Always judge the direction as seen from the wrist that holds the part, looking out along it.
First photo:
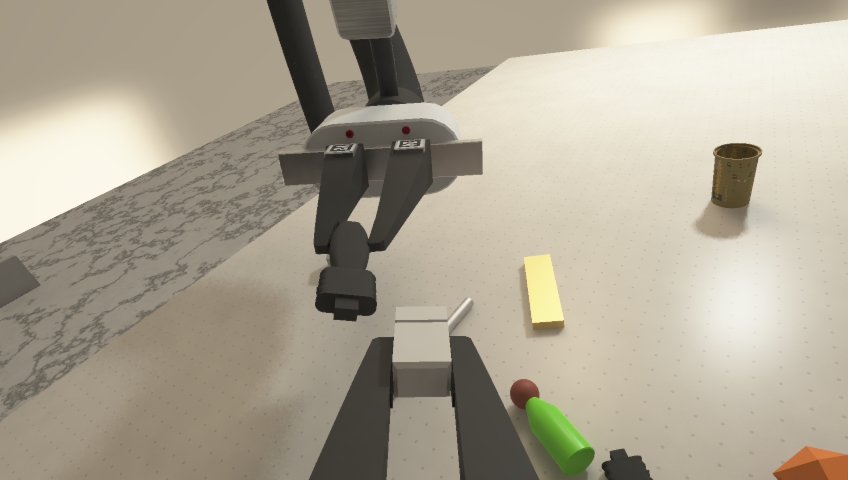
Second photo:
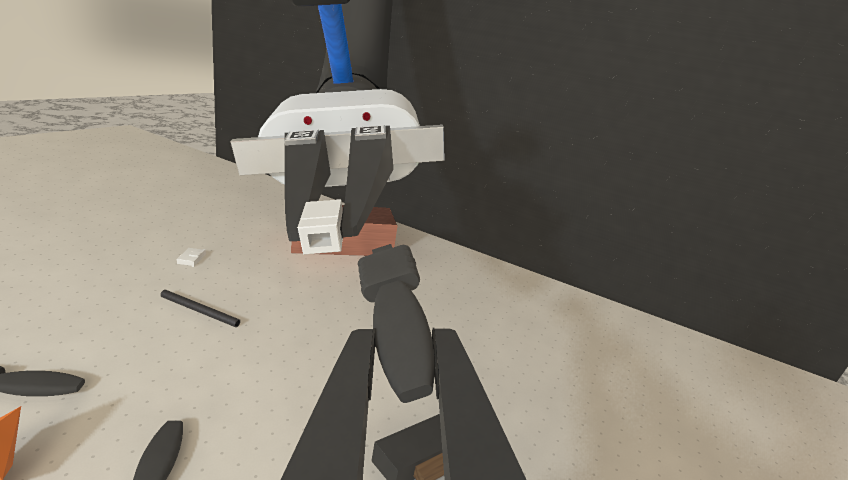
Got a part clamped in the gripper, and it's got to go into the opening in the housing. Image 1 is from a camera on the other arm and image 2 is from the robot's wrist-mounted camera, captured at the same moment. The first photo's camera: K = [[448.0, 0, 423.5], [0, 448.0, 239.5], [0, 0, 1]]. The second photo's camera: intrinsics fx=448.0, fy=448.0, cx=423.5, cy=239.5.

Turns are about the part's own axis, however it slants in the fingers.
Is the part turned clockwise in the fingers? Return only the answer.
no
